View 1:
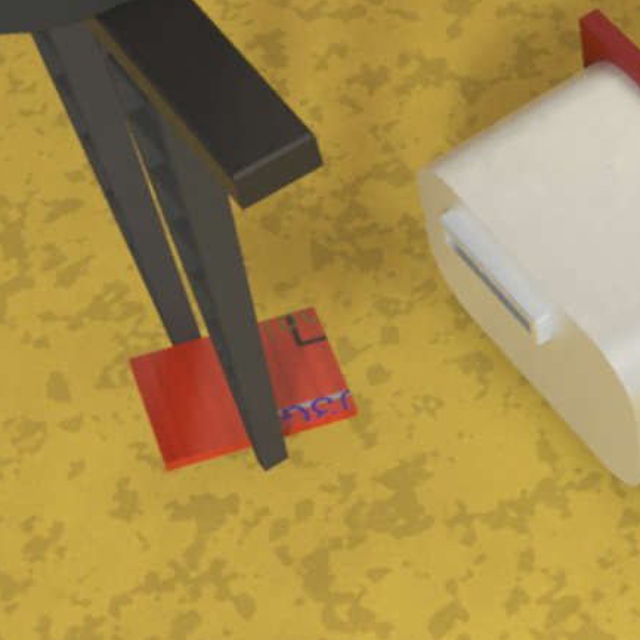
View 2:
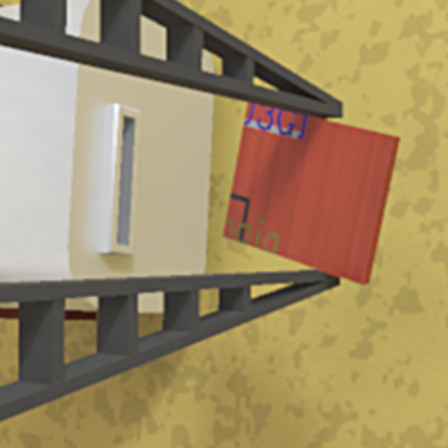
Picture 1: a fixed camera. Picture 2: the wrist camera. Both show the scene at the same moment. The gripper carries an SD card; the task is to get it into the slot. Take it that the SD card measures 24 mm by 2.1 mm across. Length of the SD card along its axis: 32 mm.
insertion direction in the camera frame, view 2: [-0.90, -0.01, 0.43]
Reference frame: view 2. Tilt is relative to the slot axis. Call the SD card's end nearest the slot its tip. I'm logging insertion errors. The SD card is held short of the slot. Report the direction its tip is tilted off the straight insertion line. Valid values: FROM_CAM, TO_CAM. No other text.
FROM_CAM
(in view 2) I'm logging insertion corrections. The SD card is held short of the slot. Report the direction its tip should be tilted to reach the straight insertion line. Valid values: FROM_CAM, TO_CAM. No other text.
TO_CAM
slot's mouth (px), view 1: [487, 281]
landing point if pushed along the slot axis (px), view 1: [484, 266]
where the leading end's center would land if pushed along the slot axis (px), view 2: [109, 177]
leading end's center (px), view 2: [238, 170]
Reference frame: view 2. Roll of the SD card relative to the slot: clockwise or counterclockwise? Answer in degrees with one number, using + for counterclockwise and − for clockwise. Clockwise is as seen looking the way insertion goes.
+5
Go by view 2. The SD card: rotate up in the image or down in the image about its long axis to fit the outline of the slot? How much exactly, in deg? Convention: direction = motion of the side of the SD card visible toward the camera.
up, 5°
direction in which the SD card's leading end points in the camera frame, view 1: [0.93, -0.27, 0.23]
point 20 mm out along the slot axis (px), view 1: [390, 342]
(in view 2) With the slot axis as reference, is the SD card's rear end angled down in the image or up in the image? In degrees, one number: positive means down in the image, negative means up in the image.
+14
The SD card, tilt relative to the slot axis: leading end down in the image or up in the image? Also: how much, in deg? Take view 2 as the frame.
up, 14°
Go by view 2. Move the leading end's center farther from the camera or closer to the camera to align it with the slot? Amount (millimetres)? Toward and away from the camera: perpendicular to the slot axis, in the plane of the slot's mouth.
farther, 4 mm
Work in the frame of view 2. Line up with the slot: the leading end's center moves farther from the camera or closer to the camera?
farther
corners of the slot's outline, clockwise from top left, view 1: [444, 230], [529, 323], [530, 334], [446, 241]
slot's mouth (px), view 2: [126, 180]
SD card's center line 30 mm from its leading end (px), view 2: [371, 208]
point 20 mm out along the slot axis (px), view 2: [207, 176]
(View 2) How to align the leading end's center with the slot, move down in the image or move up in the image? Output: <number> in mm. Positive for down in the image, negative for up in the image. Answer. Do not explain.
+1
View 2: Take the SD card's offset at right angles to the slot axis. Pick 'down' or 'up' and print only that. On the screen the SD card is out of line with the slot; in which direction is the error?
up
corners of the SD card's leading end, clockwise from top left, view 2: [246, 101], [255, 103], [230, 236], [221, 236]
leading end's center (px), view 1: [335, 359]
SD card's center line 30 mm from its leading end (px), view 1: [159, 410]
